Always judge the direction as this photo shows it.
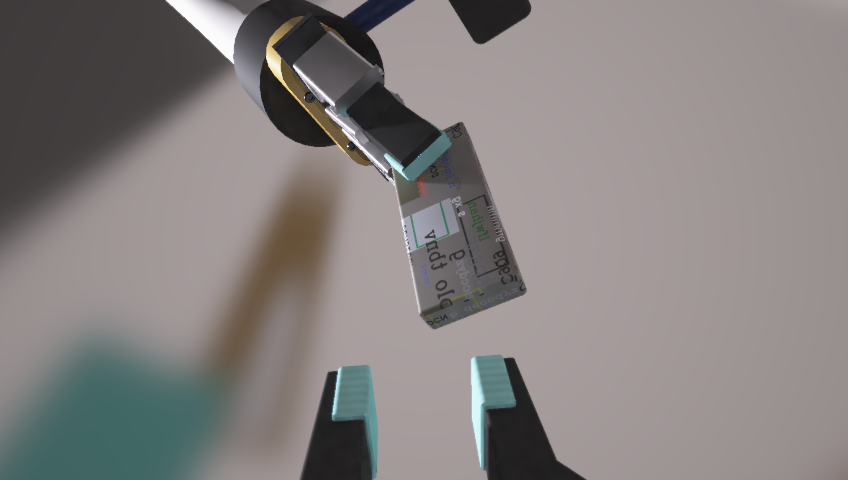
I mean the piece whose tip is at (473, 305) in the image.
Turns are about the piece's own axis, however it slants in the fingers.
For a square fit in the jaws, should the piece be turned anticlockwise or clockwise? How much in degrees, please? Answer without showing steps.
5 degrees anticlockwise
